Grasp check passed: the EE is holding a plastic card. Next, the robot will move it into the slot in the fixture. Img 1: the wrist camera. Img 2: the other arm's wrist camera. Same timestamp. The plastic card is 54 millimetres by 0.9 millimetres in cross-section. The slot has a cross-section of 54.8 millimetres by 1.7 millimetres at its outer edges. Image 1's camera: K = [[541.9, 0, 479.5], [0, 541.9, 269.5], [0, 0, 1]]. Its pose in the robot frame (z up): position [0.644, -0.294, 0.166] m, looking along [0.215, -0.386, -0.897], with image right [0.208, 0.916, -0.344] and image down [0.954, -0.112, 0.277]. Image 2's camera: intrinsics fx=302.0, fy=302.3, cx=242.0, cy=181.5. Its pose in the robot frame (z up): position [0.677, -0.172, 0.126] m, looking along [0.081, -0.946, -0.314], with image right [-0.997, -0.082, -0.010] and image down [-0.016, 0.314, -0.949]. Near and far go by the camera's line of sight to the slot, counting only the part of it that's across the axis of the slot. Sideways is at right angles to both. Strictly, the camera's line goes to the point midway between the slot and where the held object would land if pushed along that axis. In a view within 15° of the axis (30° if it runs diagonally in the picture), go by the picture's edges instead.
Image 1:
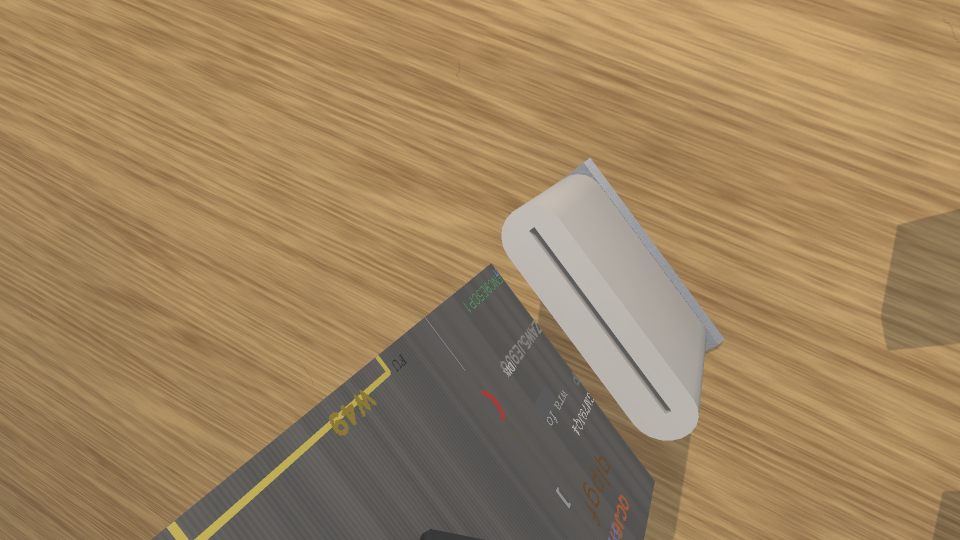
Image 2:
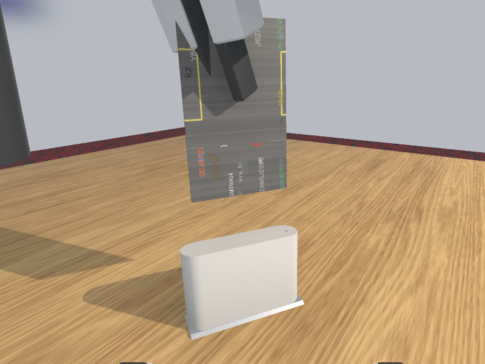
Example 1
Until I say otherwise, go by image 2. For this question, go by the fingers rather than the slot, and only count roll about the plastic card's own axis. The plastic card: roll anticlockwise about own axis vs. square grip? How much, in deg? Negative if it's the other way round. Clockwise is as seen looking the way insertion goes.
-30.2
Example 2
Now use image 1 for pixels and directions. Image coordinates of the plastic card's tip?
(572, 373)
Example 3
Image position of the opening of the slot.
(600, 321)
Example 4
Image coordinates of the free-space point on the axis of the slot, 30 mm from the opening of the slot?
(567, 383)
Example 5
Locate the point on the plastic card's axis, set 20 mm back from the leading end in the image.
(541, 431)
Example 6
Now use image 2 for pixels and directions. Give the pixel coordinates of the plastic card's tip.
(241, 194)
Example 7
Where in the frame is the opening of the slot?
(243, 239)
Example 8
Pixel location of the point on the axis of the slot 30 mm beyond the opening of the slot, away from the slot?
(241, 187)
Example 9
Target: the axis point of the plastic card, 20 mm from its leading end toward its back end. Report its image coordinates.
(240, 157)
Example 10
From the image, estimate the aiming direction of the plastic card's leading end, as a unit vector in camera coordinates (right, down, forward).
[0.04, 0.97, 0.24]
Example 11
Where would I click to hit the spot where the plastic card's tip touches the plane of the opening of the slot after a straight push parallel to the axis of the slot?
(243, 239)
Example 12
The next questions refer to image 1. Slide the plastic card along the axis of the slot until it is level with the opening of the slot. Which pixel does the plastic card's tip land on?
(599, 321)
